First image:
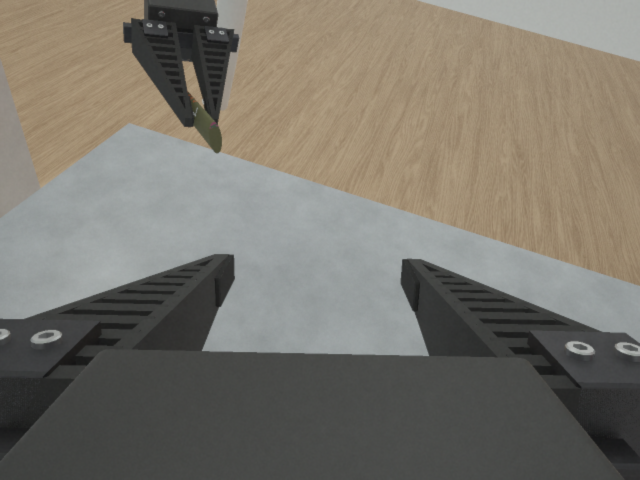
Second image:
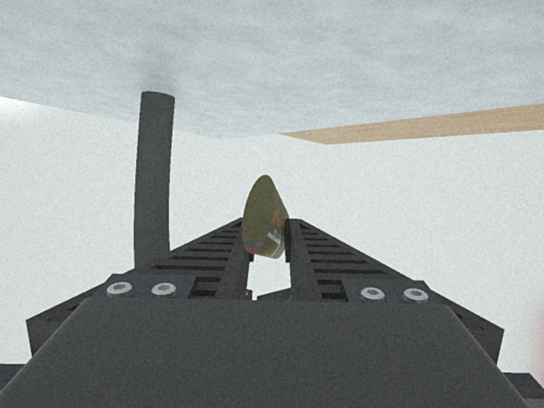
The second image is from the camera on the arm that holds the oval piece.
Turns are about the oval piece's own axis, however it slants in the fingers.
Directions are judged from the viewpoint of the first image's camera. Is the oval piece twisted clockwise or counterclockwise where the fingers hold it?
counterclockwise

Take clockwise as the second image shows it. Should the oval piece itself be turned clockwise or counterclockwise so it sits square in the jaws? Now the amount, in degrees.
counterclockwise, 10°
